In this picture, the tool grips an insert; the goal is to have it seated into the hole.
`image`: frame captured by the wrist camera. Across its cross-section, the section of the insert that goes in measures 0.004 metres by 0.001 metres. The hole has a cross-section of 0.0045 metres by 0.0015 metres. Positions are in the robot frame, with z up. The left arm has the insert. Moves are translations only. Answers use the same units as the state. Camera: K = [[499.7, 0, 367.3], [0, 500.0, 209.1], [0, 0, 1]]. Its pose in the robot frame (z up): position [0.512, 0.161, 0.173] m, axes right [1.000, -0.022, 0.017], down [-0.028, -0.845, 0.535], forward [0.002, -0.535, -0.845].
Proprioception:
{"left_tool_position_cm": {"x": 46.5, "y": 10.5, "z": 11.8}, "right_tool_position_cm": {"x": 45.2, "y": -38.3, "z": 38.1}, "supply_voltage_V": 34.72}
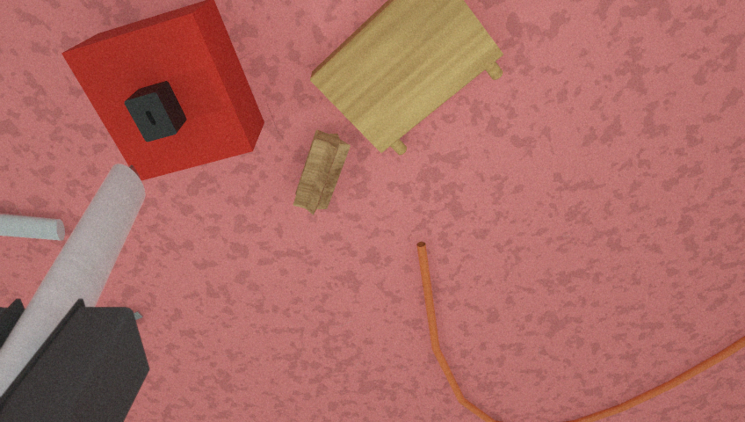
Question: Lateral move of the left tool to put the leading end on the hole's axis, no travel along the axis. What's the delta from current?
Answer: {"x": -0.5, "y": 0.3, "z": 0.0}
